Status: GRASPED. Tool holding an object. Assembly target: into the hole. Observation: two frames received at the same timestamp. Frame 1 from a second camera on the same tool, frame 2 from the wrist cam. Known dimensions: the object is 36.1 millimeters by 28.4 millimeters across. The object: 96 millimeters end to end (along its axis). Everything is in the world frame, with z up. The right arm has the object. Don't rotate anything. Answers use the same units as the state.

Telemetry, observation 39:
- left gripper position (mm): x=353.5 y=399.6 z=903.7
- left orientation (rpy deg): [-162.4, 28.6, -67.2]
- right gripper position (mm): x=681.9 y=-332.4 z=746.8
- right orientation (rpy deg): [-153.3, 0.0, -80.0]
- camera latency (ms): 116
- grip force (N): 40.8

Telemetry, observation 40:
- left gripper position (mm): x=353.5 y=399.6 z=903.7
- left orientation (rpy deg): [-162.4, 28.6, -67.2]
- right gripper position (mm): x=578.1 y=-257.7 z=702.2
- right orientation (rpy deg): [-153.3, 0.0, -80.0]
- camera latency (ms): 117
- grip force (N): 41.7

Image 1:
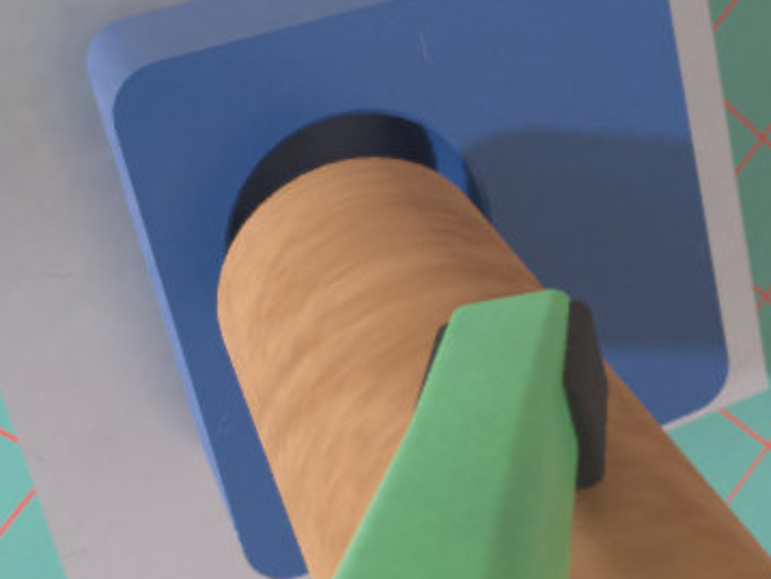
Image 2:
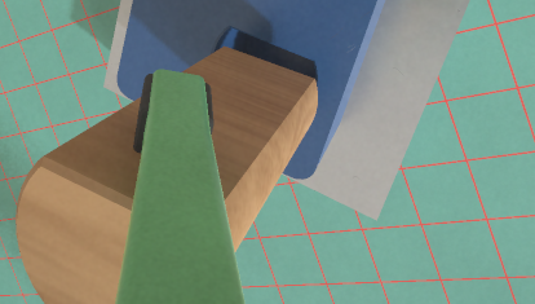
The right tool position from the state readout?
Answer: x=578.1 y=-257.7 z=702.2
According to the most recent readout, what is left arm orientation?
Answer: [-162.4, 28.6, -67.2]
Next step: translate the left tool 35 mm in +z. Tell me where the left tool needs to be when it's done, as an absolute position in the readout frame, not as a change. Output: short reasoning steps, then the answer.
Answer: Now at x=353.5 y=399.6 z=903.7
Move by x=0.0 y=0.0 z=35.0
x: 353.5 + 0.0 = 353.5
y: 399.6 + 0.0 = 399.6
z: 903.7 + 35.0 = 938.7
Answer: x=353.5 y=399.6 z=938.7
